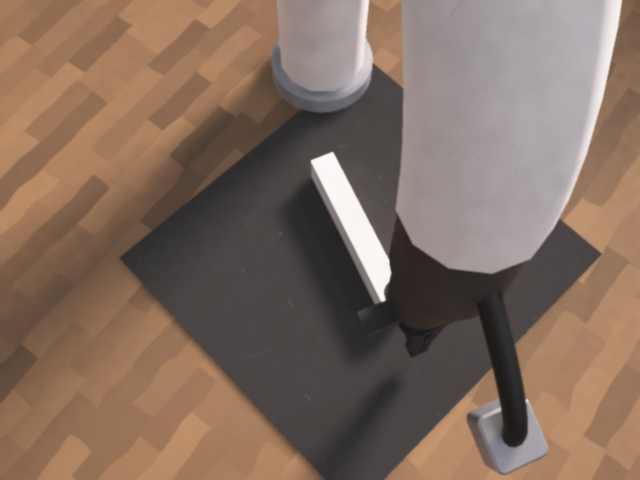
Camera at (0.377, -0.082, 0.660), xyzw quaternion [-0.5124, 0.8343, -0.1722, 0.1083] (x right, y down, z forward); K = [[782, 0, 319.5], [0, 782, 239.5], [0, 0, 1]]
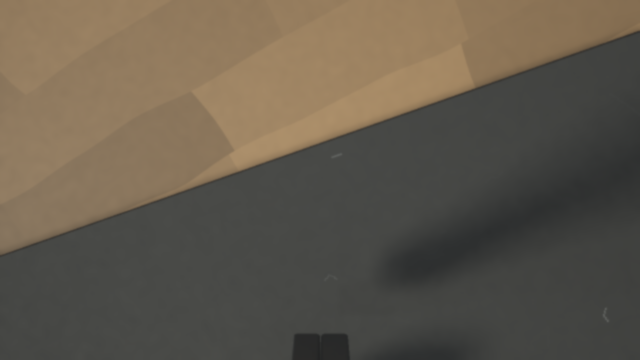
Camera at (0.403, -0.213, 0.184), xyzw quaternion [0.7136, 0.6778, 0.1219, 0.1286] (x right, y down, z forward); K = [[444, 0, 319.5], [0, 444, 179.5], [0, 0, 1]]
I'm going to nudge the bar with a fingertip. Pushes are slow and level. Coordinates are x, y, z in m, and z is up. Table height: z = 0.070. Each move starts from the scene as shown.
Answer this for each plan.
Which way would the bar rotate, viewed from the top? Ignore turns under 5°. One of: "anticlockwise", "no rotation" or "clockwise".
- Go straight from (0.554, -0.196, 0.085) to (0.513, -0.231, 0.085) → anticlockwise
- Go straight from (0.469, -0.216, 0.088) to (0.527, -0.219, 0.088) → no rotation
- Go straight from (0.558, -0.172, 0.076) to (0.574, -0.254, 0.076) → anticlockwise
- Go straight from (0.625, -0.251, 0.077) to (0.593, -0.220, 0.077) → anticlockwise
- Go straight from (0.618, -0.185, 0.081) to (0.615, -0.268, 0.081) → clockwise
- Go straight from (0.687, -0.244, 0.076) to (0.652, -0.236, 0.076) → no rotation
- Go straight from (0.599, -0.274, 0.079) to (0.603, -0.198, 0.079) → anticlockwise
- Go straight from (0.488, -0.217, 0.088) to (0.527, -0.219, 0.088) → no rotation
